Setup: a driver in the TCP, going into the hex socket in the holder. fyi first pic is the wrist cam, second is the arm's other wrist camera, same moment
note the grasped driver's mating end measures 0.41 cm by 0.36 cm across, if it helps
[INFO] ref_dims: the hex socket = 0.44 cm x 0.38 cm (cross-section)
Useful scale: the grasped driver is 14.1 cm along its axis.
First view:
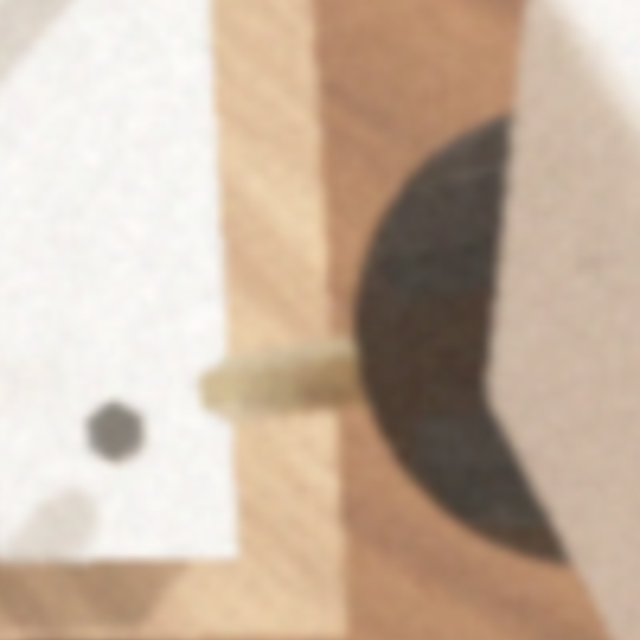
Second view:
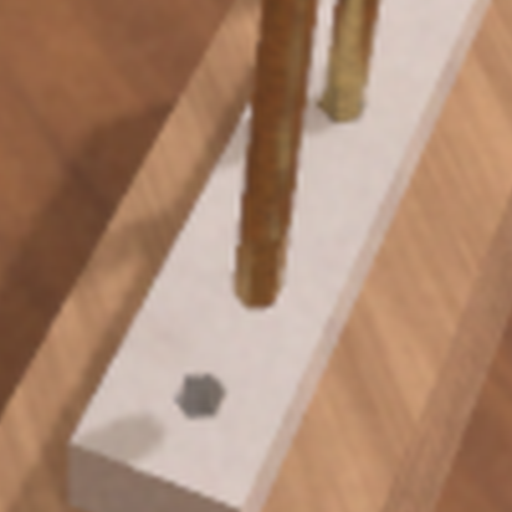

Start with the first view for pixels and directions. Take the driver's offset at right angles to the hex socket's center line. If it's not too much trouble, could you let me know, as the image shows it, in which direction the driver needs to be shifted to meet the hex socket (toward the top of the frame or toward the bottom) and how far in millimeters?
Toward the bottom of the frame, 2.1 mm

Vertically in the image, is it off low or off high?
High

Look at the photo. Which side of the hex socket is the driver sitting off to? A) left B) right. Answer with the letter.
B

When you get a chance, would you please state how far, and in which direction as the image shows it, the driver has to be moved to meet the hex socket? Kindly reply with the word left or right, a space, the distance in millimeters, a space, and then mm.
left 3.3 mm

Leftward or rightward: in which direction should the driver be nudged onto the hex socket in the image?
Leftward
